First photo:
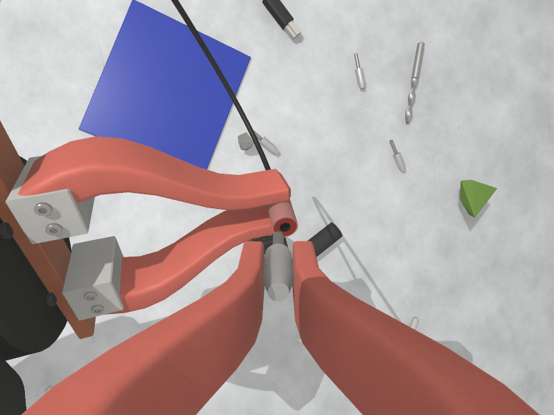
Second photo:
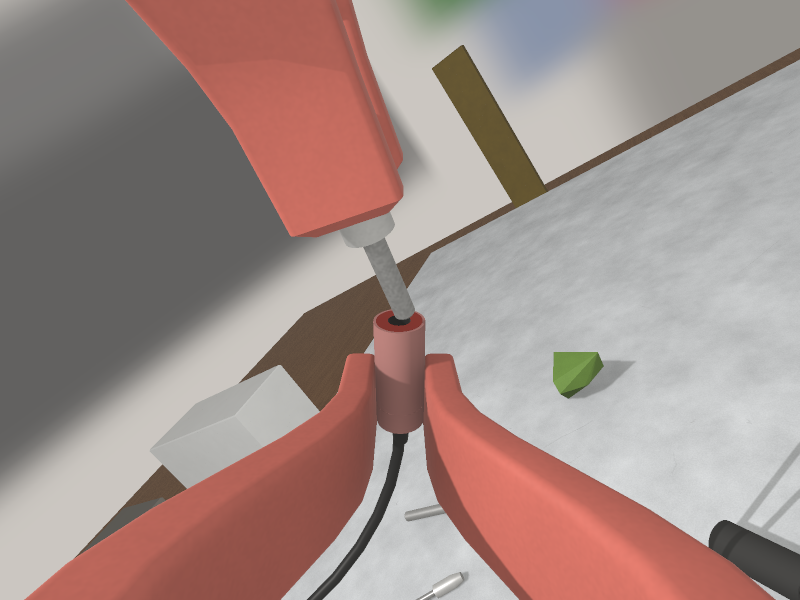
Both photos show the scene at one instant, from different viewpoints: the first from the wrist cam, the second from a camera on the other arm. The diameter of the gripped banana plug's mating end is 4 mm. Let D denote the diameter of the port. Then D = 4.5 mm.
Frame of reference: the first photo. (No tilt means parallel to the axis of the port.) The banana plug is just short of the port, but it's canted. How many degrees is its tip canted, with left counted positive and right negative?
-4°
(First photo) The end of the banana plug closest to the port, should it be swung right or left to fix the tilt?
It should be swung left.
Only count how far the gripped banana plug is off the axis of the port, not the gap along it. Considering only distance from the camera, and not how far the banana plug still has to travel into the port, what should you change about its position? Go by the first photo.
Move it closer to the camera
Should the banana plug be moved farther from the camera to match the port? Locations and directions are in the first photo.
No
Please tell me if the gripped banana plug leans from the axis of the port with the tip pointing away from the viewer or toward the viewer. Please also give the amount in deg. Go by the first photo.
Away, 21 degrees
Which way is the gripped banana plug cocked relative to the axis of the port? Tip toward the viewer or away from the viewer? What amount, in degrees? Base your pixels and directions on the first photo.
Away, 21 degrees
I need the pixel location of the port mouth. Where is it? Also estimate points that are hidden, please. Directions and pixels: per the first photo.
(285, 227)
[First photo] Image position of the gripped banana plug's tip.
(278, 235)
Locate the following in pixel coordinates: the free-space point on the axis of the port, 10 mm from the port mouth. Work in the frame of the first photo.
(289, 244)
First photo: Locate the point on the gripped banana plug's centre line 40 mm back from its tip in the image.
(278, 291)
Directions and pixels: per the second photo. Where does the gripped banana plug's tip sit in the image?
(406, 314)
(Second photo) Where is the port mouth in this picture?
(399, 320)
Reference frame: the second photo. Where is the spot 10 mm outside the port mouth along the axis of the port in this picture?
(398, 272)
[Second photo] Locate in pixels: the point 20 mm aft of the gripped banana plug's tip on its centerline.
(365, 222)
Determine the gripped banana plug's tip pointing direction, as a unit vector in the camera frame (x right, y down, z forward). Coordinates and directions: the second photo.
[0.34, 0.77, 0.53]
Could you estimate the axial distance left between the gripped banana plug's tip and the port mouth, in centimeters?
0.3 cm
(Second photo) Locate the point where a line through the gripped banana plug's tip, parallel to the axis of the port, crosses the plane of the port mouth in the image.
(406, 328)
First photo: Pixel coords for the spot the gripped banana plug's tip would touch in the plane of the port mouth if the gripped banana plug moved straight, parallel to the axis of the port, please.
(277, 230)
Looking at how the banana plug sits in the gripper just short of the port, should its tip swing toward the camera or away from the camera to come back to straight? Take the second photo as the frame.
Its tip should swing 9° toward the camera.
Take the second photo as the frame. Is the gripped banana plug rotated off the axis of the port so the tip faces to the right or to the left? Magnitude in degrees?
Right, 19 degrees
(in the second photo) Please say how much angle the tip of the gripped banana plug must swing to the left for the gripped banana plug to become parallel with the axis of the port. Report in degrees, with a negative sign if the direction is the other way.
19
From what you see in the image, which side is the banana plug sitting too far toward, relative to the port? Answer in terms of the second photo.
The right
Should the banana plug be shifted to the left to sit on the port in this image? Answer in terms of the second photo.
Yes
